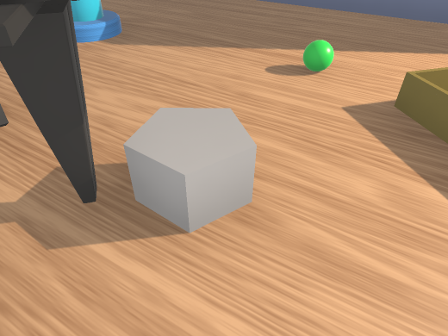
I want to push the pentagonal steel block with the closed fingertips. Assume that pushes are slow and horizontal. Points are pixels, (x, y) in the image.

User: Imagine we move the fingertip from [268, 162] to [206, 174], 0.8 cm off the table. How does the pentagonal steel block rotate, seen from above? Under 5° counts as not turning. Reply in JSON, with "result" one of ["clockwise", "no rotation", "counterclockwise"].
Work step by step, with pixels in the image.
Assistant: In the image, it goes mostly left.
The center of mass is at [193, 162]. Projected to the push's height, it's at [194, 178].
The push's line passes through the center of mass.
Pushing left, through the center of mass, slides it with almost no turn.
Answer: {"result": "no rotation"}
